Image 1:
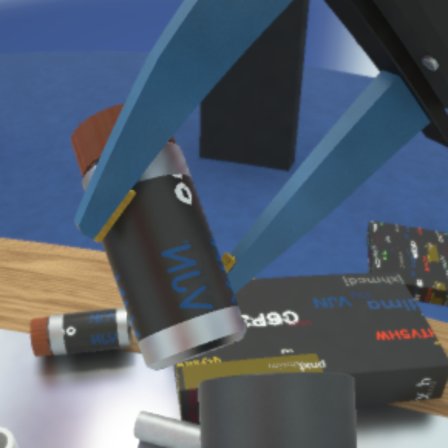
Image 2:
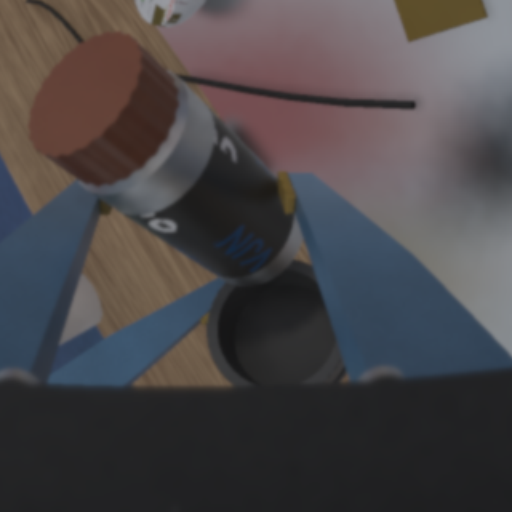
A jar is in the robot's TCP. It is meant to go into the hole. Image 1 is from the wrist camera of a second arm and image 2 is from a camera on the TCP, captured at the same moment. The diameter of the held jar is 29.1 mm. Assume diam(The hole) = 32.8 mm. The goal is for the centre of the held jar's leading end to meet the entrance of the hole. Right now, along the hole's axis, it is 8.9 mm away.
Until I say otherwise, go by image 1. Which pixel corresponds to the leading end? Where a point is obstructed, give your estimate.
(199, 354)

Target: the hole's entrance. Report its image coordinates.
(276, 380)

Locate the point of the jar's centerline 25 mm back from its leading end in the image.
(168, 269)

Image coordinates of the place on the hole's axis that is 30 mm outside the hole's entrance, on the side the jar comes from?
(271, 265)

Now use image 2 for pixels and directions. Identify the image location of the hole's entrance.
(276, 327)

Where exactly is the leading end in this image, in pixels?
(257, 236)

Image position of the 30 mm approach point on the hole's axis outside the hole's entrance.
(258, 310)

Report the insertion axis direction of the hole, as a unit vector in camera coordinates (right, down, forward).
[0.26, 0.36, 0.90]

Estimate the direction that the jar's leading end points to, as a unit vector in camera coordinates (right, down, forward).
[0.53, 0.45, 0.72]

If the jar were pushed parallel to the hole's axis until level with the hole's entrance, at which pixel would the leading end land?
(262, 245)

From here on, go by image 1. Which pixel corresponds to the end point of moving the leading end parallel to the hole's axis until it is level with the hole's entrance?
(200, 387)

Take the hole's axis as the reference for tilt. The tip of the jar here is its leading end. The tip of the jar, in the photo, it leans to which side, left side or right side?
right

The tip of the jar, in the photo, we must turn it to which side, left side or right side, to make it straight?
left

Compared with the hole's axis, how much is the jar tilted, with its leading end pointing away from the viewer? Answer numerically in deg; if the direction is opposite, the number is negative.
8

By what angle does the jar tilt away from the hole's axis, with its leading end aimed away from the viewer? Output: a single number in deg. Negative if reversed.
8

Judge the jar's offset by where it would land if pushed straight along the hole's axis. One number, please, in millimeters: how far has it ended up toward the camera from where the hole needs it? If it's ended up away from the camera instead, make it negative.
-12 mm

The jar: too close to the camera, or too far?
Too far

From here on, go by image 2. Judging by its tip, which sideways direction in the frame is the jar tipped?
Right
